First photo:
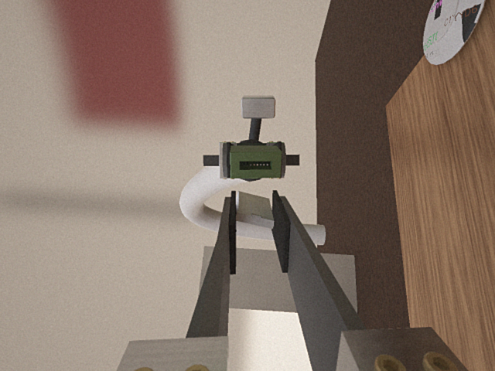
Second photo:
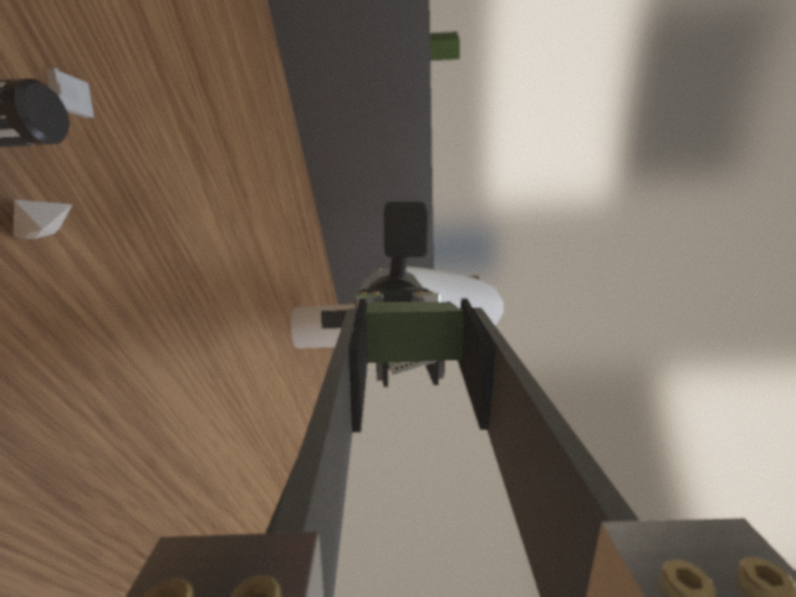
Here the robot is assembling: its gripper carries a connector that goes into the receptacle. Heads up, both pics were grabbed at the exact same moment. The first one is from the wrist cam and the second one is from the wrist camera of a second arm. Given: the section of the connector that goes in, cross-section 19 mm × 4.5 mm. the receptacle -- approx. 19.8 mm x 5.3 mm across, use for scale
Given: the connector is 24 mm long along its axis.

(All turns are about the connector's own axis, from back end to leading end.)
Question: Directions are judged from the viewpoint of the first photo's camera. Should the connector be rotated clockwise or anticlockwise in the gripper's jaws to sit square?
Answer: anticlockwise
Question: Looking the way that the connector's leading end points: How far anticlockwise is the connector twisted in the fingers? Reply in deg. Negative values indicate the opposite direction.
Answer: -16
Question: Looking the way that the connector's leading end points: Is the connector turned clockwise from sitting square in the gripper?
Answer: yes
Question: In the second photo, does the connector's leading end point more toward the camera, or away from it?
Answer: toward
